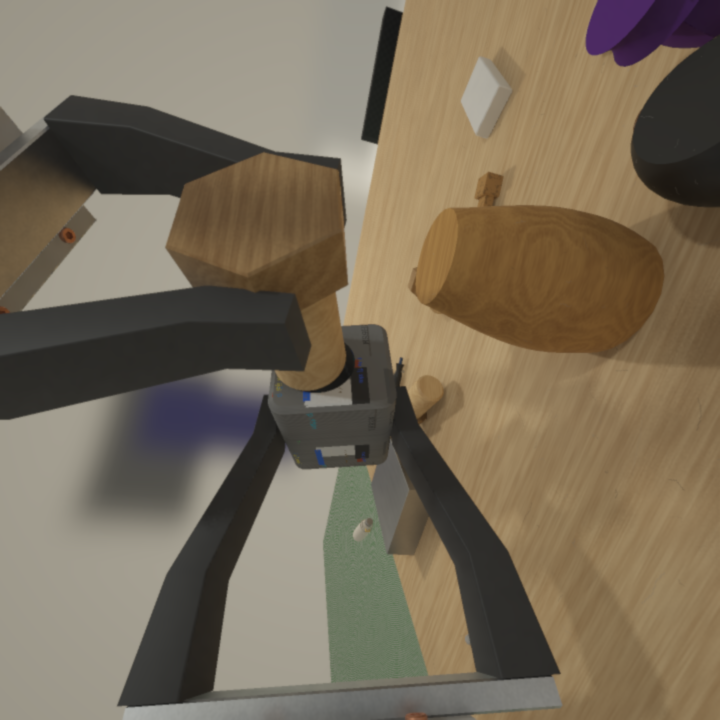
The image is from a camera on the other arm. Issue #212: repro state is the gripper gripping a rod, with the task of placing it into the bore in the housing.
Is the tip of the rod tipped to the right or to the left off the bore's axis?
Right
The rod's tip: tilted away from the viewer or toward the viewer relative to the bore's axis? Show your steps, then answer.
If it were straight, the rod would be seen about 39° from end-on
It's seen about 32° from end-on
Its tail end leans 39 - 32 = 7° toward the viewer, so its tip points away from the viewer
Answer: Away
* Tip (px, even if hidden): (310, 360)
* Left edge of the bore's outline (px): (283, 369)
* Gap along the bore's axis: 1.9 mm
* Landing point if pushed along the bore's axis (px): (311, 363)
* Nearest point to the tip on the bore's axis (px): (318, 359)
